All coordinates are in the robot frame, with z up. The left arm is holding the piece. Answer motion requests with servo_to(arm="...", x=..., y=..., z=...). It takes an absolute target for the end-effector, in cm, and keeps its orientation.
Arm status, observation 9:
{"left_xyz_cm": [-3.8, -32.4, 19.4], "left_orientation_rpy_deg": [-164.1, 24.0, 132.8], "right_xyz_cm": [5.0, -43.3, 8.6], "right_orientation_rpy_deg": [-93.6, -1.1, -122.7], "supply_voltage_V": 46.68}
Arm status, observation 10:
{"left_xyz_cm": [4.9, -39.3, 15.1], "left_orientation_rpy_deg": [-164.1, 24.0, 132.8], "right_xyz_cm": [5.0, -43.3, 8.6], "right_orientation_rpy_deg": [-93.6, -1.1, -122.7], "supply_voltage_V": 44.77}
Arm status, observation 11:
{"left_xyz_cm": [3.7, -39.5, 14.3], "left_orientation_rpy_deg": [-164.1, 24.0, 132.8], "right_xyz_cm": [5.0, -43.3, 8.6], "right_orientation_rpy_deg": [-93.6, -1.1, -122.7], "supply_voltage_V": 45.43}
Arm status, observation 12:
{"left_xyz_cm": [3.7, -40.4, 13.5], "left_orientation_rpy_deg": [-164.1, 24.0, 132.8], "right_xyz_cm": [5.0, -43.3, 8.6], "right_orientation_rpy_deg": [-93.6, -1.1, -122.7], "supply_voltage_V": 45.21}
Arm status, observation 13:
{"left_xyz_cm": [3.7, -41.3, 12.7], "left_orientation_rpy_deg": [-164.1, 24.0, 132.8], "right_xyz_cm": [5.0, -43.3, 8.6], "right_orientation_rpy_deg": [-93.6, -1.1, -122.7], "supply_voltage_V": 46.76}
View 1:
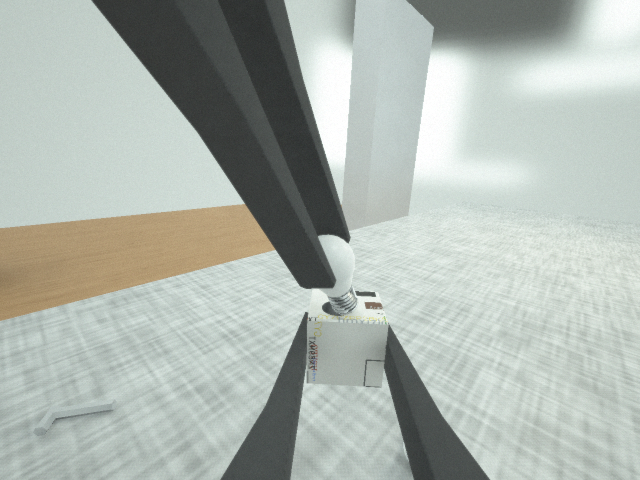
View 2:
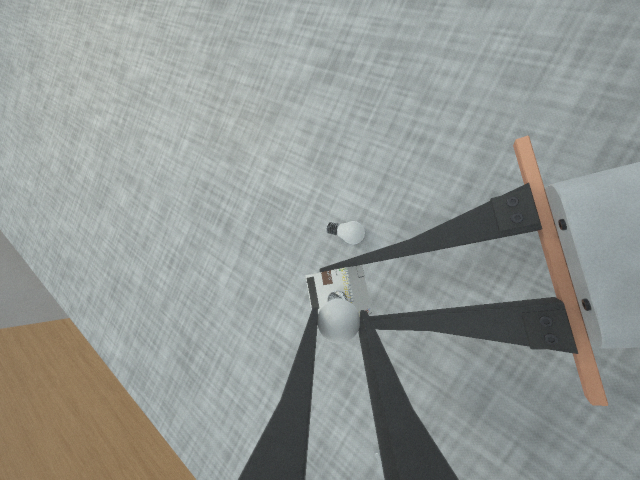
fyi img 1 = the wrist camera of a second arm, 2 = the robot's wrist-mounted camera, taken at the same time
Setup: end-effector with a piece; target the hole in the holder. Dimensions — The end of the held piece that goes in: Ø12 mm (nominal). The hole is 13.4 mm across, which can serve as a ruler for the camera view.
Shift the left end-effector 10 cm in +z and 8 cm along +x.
servo_to(arm="left", x=11.7, y=-41.3, z=22.7)
